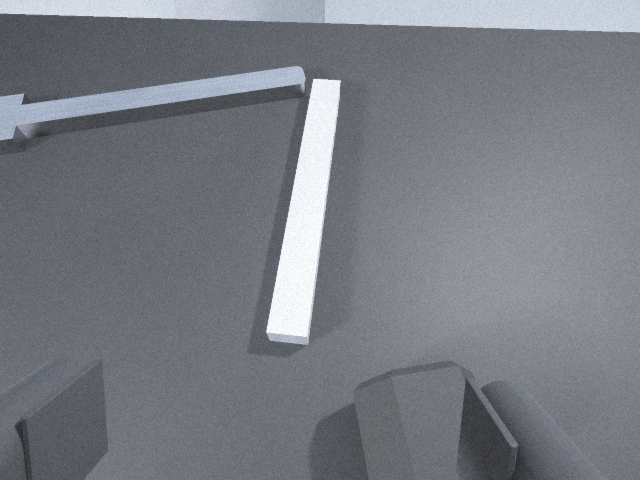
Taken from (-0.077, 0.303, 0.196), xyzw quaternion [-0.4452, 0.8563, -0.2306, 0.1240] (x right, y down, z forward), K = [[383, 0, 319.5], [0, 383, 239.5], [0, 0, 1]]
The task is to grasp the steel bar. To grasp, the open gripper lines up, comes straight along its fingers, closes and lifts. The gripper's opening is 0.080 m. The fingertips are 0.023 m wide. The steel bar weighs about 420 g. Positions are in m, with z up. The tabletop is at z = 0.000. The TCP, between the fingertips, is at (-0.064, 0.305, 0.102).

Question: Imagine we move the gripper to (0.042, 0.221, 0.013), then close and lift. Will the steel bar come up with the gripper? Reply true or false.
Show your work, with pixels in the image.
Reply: Open fingertips: (253, 183) and (386, 188)
Their height above the table: 0.013 m
Way in: clear.
The fingers overlap it by 0.012 m from their tips.
Width at the pads: 0.019 m
Once gripped, the pads press on it head-on.
Weight: about 420 g
Center of mass: (311, 188)
The pads can hold that.
Answer: true

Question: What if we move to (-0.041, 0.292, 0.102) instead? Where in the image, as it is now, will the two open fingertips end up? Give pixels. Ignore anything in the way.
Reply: (123, 299) and (430, 313)

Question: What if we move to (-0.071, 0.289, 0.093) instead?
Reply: (196, 396) and (518, 413)

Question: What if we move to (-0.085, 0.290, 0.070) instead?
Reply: (236, 451) and (518, 468)

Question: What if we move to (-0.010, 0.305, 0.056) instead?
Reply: (116, 298) and (321, 307)
